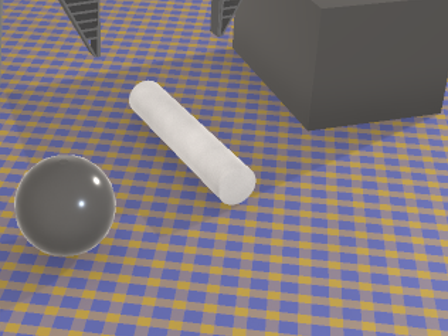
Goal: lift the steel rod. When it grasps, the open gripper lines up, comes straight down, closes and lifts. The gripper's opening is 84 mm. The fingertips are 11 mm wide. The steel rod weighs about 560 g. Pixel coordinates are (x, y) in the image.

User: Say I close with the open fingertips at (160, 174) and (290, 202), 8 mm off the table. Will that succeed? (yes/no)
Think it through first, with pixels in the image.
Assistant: Way in: clear.
The fingers overlap it by 19 mm from their tips.
They meet a corner or a slope.
That's too steep for friction to hold.
Answer: no
